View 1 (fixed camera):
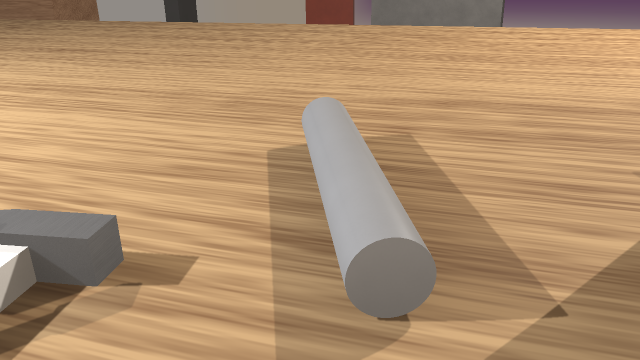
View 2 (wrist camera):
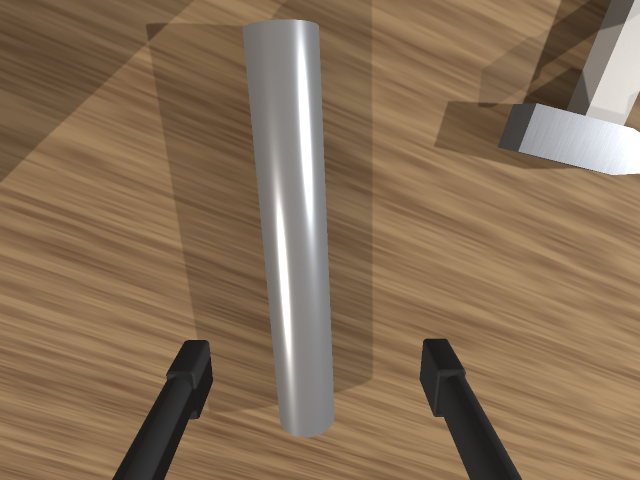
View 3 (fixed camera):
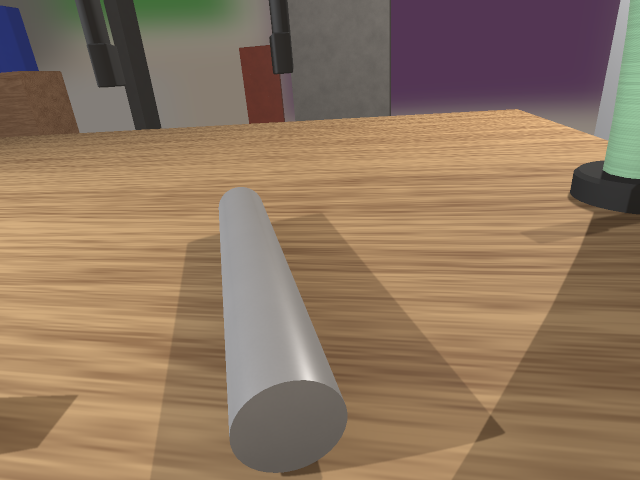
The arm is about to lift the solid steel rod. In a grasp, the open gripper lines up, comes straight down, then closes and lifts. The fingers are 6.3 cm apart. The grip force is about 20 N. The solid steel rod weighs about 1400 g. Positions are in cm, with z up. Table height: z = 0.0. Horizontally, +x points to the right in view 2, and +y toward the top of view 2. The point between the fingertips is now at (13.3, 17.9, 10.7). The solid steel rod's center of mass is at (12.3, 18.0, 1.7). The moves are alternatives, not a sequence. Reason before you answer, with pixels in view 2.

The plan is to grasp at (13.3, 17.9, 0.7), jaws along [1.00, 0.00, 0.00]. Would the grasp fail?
Open fingertips: (258, 249) and (373, 249)
Their height above the table: 0.7 cm
Way in: clear.
The fingers overlap it by 2.6 cm from their tips.
Width at the pads: 3.2 cm
Once gripped, the pads press on it head-on.
Weight: about 1400 g
Center of mass: (296, 253), 0.1 cm horizontally from the middle of where it's gripped
The pads can hold that.
Answer: No.

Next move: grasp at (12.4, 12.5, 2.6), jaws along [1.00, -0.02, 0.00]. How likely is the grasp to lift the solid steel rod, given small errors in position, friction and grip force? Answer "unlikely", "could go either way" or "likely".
Open fingertips: (241, 355) and (357, 356)
Their height above the table: 2.6 cm
Way in: clear.
The fingers overlap it by 0.7 cm from their tips.
They meet a corner or a slope.
That's too steep for friction to hold.
Answer: unlikely
